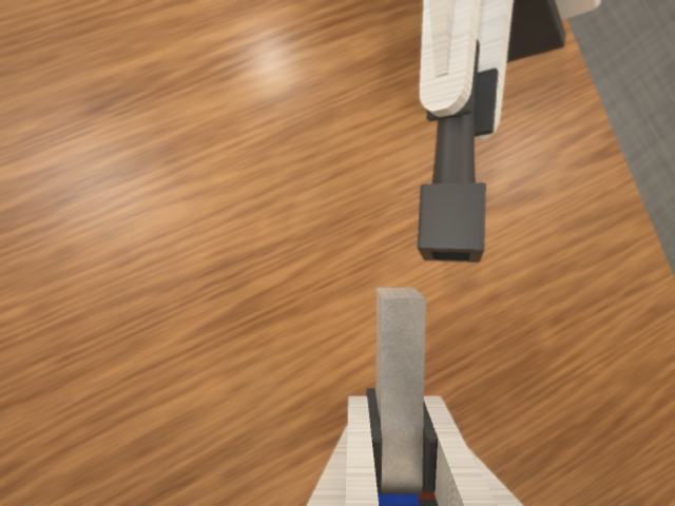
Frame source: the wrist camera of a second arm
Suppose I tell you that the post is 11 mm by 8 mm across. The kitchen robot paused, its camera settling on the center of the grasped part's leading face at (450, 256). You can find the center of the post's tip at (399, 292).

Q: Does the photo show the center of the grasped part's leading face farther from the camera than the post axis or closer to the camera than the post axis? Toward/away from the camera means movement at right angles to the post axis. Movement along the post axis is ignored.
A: farther
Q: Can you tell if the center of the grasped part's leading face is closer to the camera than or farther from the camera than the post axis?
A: farther
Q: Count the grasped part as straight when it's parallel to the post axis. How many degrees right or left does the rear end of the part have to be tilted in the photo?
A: 2° left.
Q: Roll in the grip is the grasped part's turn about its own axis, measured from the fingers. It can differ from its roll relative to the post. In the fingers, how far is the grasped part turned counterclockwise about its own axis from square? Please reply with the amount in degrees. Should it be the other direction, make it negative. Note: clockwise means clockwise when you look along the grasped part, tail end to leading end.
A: +22
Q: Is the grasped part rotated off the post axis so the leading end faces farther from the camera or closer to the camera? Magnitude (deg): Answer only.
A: closer, 15°
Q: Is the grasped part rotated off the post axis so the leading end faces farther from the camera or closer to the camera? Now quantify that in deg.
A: closer, 15°
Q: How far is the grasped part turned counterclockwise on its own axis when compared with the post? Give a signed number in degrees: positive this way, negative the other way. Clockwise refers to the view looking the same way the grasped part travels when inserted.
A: -18
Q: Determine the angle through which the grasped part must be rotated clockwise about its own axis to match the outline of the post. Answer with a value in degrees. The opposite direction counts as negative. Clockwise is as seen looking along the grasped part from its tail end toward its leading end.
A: -18
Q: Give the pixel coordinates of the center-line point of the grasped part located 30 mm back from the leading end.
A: (454, 142)
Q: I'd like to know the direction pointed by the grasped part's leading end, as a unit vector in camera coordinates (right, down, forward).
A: [-0.08, 0.98, -0.16]
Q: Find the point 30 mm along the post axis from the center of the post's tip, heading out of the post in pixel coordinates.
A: (401, 138)
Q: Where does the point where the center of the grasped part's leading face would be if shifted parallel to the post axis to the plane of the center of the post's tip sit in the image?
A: (450, 279)
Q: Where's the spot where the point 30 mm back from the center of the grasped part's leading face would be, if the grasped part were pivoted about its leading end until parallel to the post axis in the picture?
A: (453, 131)
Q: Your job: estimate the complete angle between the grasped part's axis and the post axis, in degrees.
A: 15°
